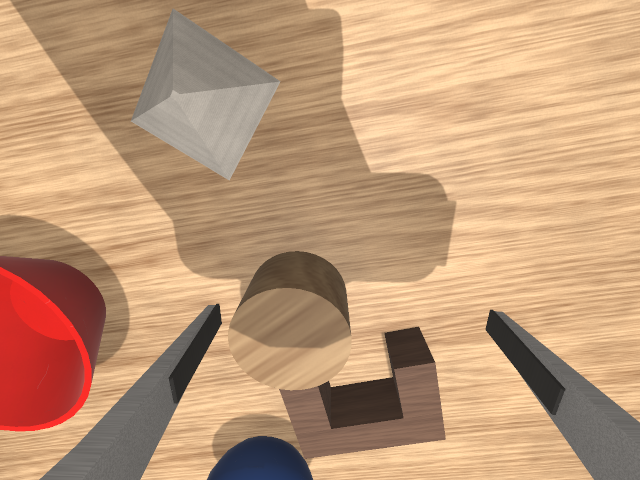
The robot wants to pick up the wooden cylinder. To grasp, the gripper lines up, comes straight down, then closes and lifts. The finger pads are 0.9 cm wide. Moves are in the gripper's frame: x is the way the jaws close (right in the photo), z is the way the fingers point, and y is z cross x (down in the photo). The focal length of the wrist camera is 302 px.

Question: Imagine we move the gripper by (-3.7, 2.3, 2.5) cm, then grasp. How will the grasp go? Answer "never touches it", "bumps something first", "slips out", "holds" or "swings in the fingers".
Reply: holds

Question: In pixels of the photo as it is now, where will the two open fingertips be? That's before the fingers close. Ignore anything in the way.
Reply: (166, 323) and (371, 327)
